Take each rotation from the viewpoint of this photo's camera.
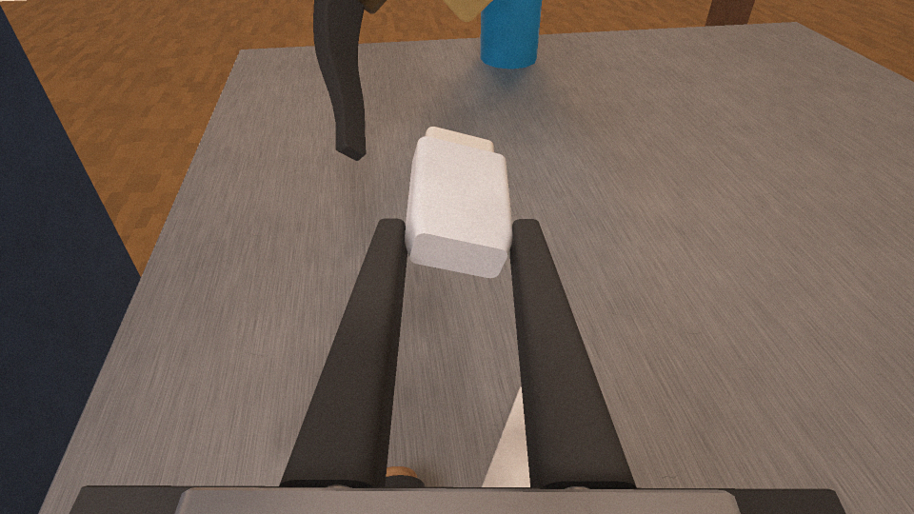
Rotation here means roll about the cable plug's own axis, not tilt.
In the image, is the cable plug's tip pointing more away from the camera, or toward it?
away

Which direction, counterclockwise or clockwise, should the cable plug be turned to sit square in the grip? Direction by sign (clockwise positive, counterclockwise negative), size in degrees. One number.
-16

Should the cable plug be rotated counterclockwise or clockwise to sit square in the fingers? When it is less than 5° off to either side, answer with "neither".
counterclockwise
